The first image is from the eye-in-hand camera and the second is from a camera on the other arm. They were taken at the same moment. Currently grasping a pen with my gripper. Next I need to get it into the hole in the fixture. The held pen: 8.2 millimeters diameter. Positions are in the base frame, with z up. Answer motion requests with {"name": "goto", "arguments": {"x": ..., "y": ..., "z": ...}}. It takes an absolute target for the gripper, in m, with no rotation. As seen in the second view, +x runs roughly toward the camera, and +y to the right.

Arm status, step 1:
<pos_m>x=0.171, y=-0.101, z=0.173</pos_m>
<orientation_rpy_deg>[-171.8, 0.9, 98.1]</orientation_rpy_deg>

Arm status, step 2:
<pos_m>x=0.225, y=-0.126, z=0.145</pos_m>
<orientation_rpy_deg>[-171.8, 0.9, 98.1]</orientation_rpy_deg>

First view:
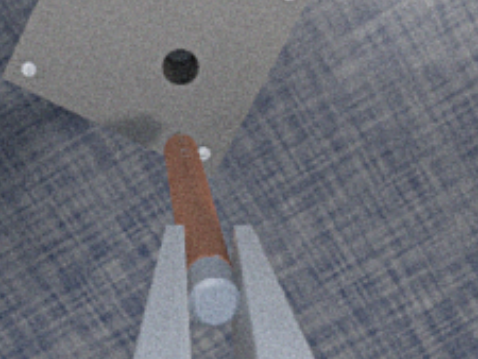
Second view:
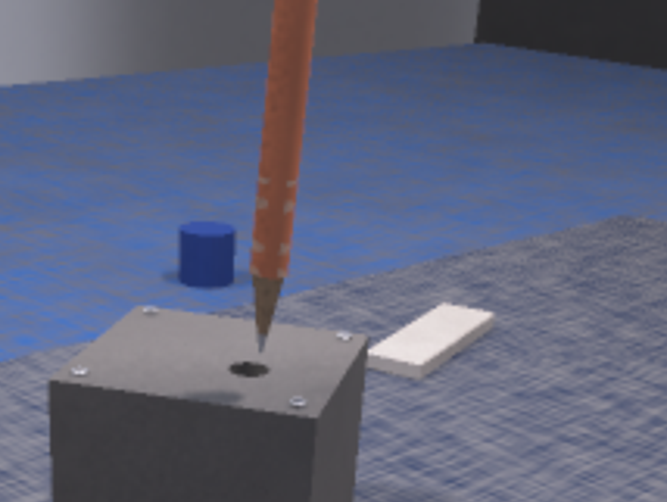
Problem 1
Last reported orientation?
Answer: [-171.8, 0.9, 98.1]

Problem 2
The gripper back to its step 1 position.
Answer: {"name": "goto", "arguments": {"x": 0.171, "y": -0.101, "z": 0.173}}
